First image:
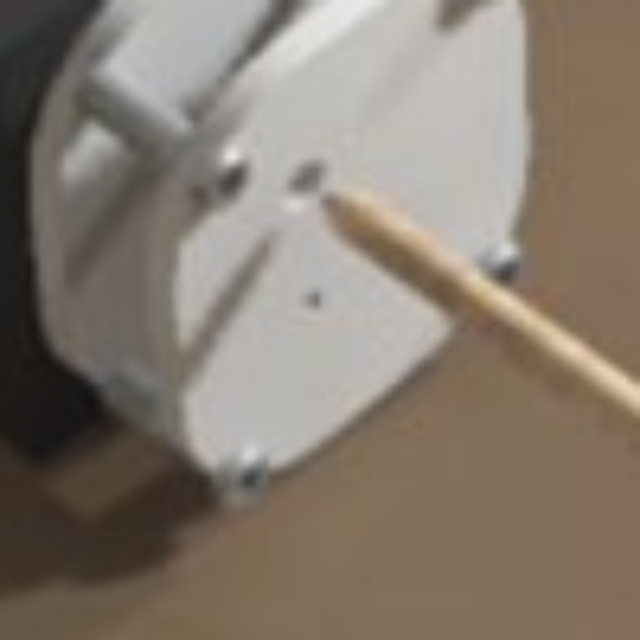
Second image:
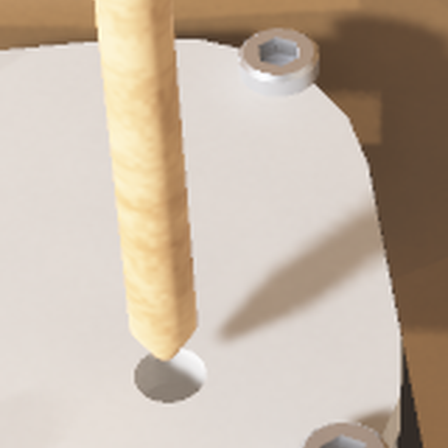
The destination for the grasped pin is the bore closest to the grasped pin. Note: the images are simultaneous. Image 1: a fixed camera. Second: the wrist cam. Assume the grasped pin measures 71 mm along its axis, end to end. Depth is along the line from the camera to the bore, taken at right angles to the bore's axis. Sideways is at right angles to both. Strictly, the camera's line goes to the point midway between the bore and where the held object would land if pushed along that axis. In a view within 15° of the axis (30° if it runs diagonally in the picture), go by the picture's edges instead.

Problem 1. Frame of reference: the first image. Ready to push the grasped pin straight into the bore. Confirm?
Yes. It's lined up and straight, so push it straight in.
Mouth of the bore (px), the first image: [305, 183]
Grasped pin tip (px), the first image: [327, 197]
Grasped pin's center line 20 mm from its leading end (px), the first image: [487, 311]
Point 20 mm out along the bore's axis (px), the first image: [465, 297]
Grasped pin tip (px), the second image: [166, 349]
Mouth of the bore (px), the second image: [169, 375]
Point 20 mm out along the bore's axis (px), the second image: [150, 170]
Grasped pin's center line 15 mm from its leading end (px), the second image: [151, 196]
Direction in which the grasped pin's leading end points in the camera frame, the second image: [0.07, 0.77, 0.64]
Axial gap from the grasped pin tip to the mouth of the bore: 2.6 mm
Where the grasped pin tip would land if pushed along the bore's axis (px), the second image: [168, 375]
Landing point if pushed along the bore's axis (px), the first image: [306, 182]
